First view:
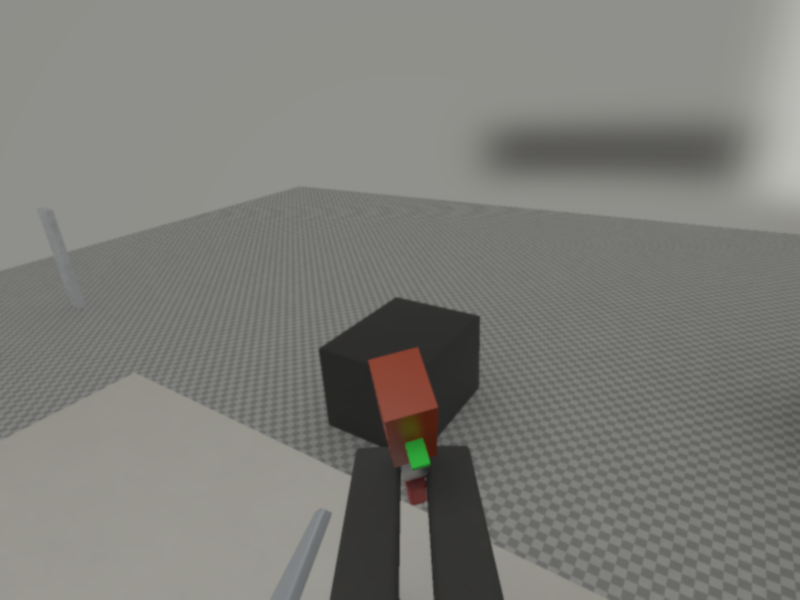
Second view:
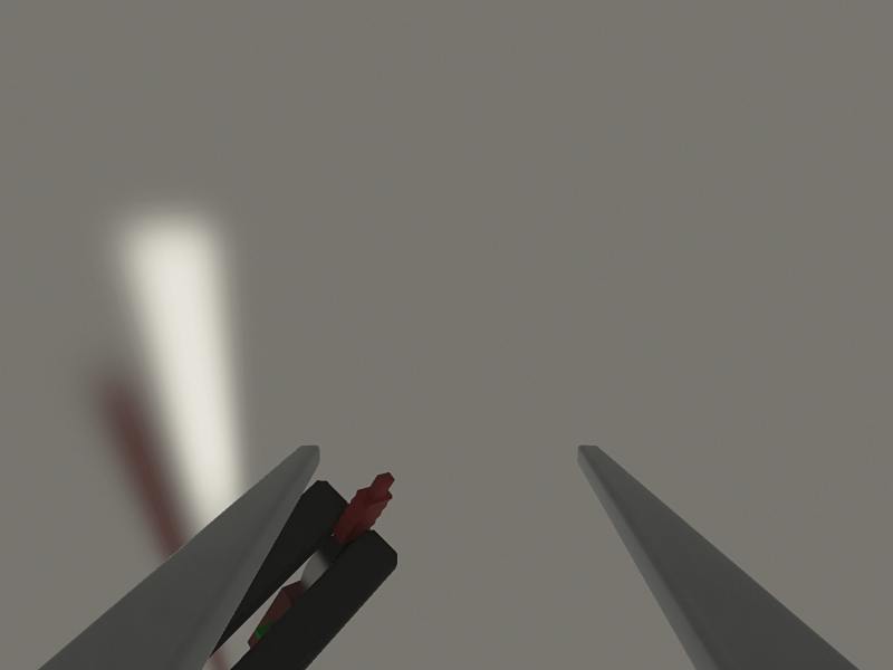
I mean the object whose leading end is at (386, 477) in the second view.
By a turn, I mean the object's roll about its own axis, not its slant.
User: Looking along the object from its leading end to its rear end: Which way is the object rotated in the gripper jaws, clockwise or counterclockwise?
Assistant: clockwise
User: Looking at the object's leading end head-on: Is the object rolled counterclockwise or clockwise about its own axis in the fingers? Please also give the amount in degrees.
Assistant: 14° clockwise
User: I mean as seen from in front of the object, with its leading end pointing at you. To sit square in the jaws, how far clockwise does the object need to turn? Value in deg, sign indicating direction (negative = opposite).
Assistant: -14
